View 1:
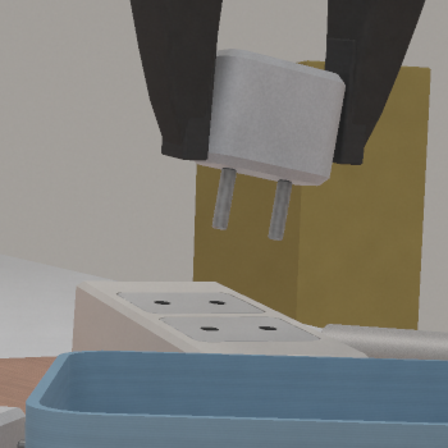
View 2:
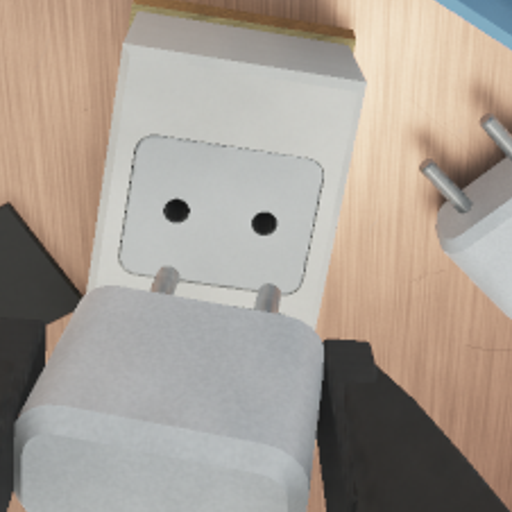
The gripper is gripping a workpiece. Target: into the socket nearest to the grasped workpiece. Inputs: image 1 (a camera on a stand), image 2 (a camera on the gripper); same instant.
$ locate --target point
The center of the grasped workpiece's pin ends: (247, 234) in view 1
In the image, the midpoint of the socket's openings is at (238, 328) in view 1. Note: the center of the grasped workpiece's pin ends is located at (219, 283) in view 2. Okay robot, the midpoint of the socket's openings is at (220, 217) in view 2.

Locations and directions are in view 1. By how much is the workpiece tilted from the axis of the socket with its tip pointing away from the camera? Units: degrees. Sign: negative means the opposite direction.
-11
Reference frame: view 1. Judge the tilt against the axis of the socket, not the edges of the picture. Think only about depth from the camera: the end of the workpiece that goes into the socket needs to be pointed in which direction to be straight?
Away from the camera
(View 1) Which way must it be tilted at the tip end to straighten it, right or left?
right
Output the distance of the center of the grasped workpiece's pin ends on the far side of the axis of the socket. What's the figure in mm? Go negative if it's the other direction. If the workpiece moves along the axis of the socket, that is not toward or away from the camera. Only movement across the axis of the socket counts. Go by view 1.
0
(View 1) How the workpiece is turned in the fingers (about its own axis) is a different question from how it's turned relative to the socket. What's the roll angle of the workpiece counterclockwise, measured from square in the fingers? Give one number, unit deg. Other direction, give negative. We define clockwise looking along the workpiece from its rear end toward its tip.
-1
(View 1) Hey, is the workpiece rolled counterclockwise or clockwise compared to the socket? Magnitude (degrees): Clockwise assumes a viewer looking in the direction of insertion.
3 deg counterclockwise
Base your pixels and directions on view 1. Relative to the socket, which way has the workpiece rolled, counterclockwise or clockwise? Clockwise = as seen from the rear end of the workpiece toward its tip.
Counterclockwise
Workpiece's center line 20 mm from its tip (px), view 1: (259, 165)
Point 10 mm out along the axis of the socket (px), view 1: (242, 295)
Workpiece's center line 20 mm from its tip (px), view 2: (197, 354)
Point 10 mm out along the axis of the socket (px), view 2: (220, 238)
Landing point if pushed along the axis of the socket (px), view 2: (220, 217)
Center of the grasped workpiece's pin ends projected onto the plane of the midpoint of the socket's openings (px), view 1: (238, 328)
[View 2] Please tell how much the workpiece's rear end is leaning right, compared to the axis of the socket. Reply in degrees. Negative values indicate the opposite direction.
-10
